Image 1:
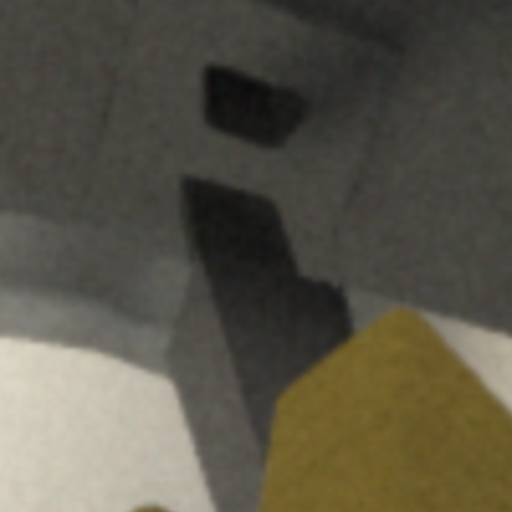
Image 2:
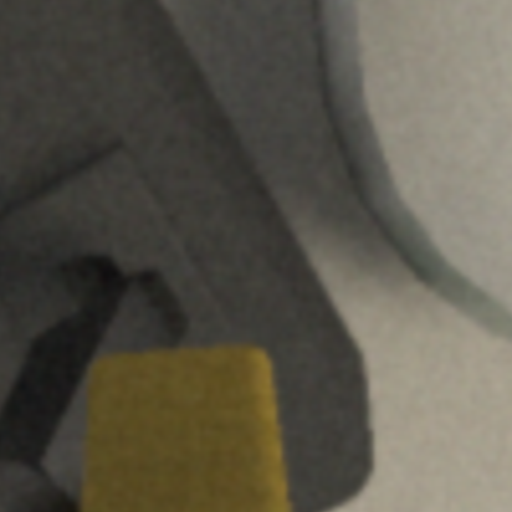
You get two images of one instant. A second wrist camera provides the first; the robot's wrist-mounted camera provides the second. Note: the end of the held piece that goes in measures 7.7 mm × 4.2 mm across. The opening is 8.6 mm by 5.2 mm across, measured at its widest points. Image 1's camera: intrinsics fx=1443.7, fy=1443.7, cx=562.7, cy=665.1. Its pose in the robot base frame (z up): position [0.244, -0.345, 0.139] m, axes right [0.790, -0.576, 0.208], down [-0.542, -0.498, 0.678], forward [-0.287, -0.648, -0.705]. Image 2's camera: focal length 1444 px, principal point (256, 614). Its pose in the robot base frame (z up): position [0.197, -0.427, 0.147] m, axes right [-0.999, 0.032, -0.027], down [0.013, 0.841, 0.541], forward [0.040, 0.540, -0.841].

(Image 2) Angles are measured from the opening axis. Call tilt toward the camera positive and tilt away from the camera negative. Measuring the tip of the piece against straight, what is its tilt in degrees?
-4°
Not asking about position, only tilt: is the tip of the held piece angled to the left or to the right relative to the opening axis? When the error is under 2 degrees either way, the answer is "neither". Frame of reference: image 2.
Right
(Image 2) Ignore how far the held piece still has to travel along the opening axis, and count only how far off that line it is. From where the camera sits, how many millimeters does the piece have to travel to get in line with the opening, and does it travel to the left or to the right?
4.4 mm, to the left
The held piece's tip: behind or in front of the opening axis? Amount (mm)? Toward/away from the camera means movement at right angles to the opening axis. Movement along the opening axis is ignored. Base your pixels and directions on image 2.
3.3 mm in front
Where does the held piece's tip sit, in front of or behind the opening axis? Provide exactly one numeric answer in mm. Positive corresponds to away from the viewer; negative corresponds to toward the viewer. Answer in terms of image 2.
-3.3
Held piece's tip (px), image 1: (221, 209)
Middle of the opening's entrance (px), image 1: (250, 110)
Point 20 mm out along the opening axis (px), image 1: (267, 227)
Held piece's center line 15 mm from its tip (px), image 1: (251, 312)
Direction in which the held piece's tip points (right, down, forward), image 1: [-0.30, -0.69, 0.66]
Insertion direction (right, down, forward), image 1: [-0.21, -0.68, 0.71]
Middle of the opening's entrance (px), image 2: (103, 295)
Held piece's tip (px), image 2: (154, 306)
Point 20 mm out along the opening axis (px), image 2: (73, 387)
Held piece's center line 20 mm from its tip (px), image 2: (114, 383)
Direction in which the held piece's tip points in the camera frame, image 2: [0.08, -0.46, 0.88]
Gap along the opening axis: 7.4 mm
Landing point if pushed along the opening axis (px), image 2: (161, 276)
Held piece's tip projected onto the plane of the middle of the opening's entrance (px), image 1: (217, 167)
